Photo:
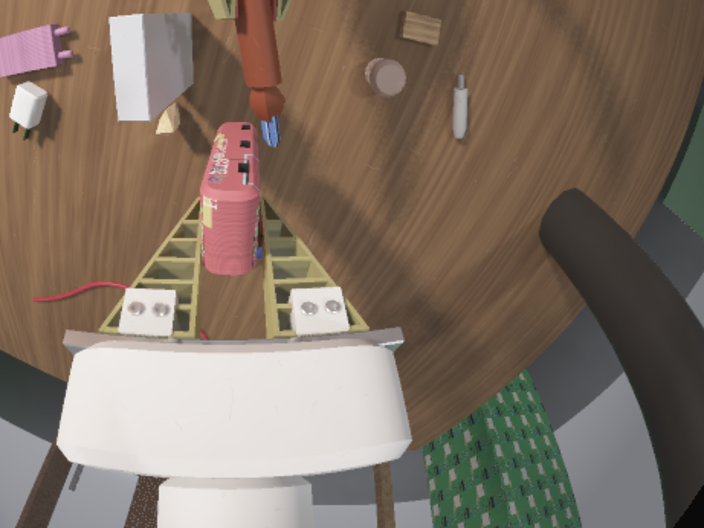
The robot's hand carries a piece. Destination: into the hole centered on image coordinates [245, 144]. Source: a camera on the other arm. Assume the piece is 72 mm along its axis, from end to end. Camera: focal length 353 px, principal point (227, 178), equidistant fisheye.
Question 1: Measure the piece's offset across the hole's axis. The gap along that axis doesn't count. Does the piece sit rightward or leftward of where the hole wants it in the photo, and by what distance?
Rightward, 12.0 mm

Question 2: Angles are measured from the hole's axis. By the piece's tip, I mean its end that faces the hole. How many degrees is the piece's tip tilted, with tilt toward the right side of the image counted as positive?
10°

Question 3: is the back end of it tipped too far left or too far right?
left

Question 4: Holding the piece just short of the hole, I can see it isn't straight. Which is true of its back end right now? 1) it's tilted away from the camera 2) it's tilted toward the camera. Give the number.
2

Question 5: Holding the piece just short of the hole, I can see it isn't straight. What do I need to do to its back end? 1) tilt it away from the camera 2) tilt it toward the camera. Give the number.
1

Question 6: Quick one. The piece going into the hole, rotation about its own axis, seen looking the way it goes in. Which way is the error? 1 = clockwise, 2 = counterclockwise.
2
